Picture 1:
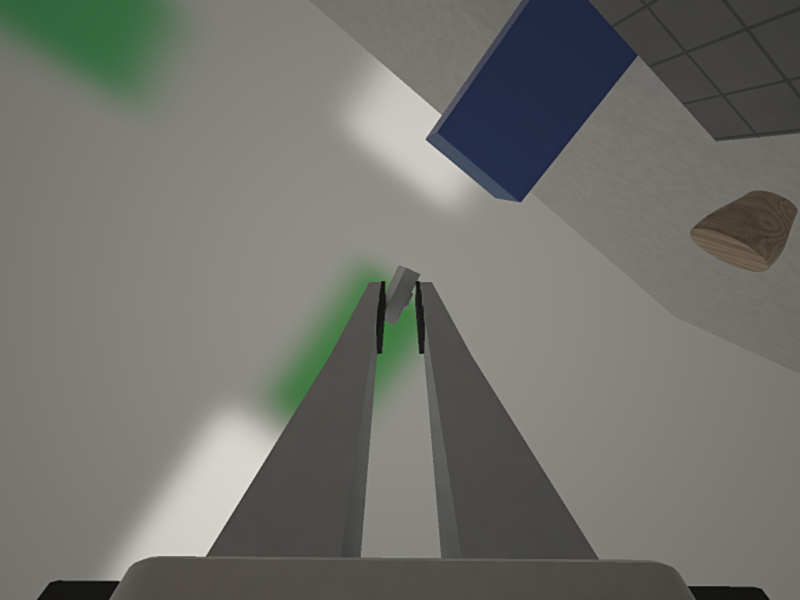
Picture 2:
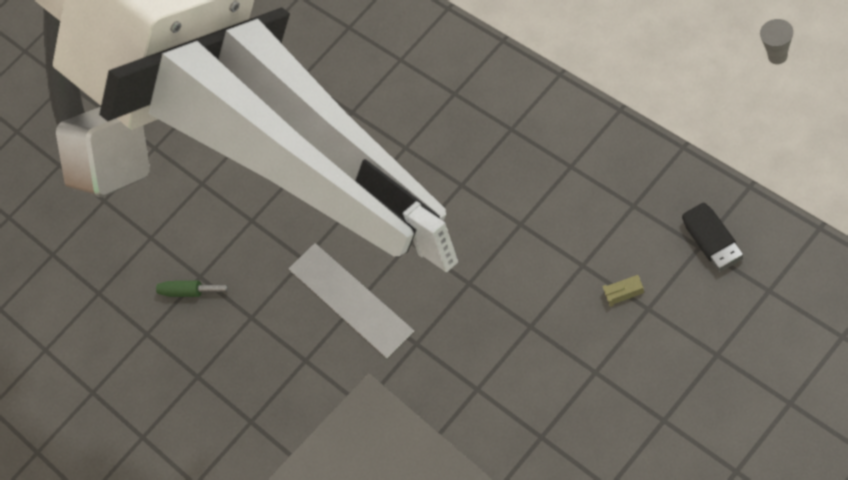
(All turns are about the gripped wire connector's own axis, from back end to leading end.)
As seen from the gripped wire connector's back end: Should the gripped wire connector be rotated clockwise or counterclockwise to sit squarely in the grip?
counterclockwise

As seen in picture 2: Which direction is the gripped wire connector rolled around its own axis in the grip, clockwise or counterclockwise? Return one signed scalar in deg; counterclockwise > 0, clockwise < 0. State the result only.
27

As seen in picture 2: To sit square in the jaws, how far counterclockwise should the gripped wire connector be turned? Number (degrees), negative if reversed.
-27

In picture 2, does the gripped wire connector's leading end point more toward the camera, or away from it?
toward

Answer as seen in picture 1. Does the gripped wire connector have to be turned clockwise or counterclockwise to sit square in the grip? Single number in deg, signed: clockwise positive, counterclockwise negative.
-27
